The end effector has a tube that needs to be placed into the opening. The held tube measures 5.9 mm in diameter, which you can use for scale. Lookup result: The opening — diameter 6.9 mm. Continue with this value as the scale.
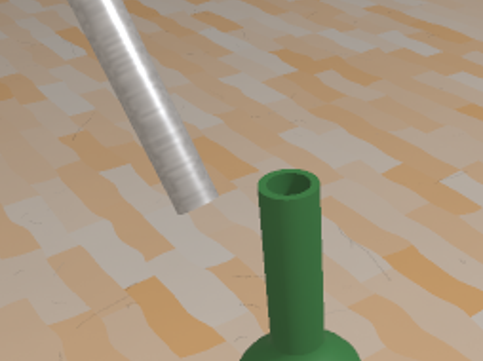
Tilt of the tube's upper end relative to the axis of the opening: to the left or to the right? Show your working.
Lower end at [198, 204]
20 mm back along its center line: [125, 61]
If it were straight, that would be at [177, 57]
The difference has a component of 58.6 px to the left
At about 8.43 px/mm, that's 58.6 / 8.43 = 7.0 mm
Its upper end leans asin(7.0 / 20) = 20° that way, so its lower end points to the right
=> left
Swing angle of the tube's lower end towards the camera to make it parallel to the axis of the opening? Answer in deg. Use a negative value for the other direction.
-22
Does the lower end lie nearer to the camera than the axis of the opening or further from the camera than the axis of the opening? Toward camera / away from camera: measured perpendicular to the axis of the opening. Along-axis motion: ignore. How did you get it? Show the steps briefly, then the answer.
Lower end at [198, 204], opening at [288, 183]
Gap along the axis ≈ 5.8 mm
Pushed straight in, it lands at [203, 241]
Its miss has a component of 49.9 px nearer to the camera
Scale that way ≈ 3.62 px/mm
Offset = 49.9 / 3.62 = 13.8 mm
=> nearer
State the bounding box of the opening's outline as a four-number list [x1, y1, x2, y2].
[266, 172, 311, 195]
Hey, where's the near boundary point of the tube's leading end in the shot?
[194, 209]
